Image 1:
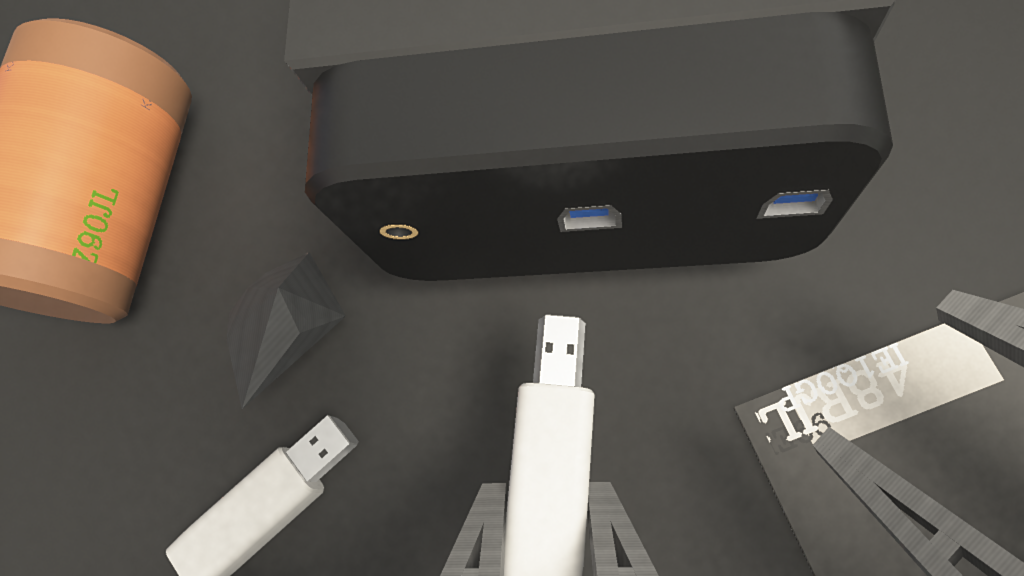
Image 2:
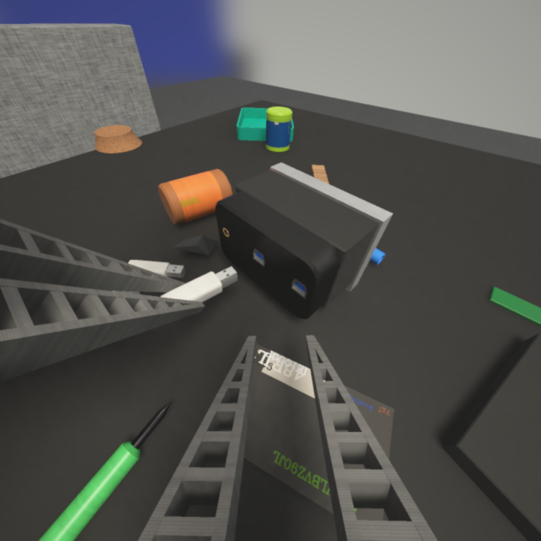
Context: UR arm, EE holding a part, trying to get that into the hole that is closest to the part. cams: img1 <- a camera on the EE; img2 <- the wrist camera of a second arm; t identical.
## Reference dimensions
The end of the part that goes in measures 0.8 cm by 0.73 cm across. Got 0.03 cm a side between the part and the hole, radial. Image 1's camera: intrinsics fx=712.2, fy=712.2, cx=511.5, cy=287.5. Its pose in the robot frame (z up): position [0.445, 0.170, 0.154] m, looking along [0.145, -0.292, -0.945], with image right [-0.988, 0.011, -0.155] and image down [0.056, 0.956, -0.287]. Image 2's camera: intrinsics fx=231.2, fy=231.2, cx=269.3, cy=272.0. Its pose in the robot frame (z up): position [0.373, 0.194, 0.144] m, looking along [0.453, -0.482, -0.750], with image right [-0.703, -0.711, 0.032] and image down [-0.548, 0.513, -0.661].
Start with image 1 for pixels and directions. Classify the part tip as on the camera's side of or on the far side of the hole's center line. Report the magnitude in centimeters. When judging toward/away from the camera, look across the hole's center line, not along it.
Far side, 0.75 cm
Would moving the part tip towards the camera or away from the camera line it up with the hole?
Towards
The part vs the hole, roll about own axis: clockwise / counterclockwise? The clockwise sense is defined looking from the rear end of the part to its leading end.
Clockwise
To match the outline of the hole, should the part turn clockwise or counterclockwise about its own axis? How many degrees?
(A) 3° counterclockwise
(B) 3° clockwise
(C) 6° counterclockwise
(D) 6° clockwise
C
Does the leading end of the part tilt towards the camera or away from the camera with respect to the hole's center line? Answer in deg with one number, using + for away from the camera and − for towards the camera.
2
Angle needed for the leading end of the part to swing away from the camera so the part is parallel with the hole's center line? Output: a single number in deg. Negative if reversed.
-2
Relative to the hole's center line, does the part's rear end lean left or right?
Left
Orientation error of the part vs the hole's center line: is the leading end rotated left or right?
Right
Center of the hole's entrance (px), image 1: (589, 218)
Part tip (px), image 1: (561, 321)
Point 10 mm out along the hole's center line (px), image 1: (592, 275)
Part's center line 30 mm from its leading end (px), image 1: (547, 502)
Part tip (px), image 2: (234, 272)
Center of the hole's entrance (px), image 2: (258, 257)
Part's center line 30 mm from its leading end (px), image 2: (189, 295)
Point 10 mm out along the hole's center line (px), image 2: (246, 265)
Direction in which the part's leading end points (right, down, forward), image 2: [0.78, -0.43, 0.46]
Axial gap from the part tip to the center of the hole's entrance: 1.56 cm
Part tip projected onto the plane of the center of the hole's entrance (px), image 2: (252, 260)
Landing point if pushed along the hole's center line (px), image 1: (559, 236)
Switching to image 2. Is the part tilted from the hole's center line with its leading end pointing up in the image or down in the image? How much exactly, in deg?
Down, 6°
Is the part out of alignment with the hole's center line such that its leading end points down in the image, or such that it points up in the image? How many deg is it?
Down, 6°
